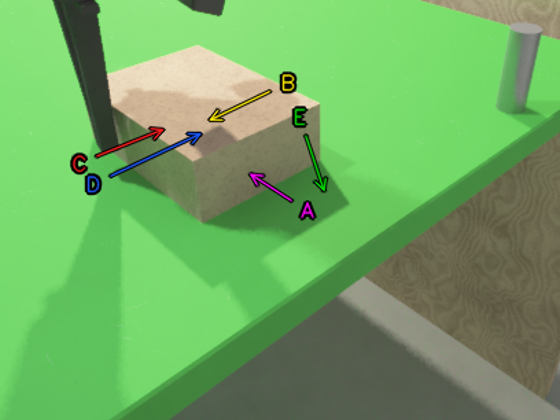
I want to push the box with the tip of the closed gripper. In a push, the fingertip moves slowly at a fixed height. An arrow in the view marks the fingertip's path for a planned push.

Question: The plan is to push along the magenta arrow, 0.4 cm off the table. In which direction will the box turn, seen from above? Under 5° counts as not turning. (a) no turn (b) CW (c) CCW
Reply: a
